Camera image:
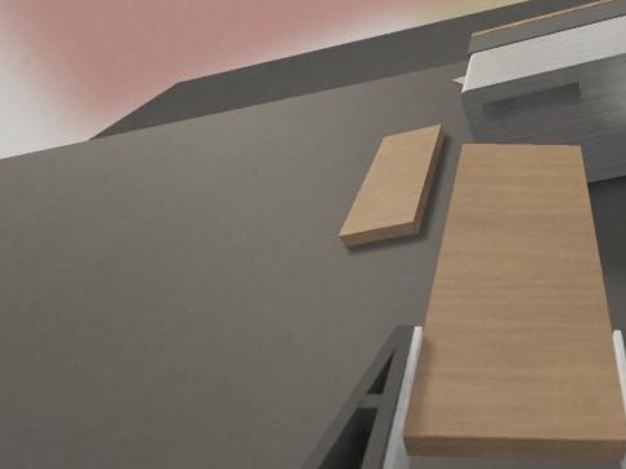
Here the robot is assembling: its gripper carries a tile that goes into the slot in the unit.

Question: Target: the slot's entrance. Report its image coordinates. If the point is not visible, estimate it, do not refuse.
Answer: (531, 103)

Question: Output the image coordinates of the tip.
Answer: (521, 153)

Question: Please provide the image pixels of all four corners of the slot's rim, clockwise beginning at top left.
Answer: (481, 104), (579, 81), (582, 102), (487, 124)

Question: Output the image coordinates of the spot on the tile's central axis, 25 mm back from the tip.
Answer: (520, 199)

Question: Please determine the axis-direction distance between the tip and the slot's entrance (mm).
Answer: 44.1

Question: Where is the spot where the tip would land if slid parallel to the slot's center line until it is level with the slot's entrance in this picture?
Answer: (522, 96)

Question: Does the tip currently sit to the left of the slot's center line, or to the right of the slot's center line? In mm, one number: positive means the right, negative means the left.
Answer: -3.5

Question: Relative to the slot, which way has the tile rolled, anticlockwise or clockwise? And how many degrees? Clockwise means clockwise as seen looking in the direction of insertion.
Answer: 14° clockwise

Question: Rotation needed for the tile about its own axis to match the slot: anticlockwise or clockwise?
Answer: anticlockwise

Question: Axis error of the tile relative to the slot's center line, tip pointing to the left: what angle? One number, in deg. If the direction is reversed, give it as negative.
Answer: 0

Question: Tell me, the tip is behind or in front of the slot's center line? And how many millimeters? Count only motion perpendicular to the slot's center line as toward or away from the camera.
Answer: 2.8 mm in front

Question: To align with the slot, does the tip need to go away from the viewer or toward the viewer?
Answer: away
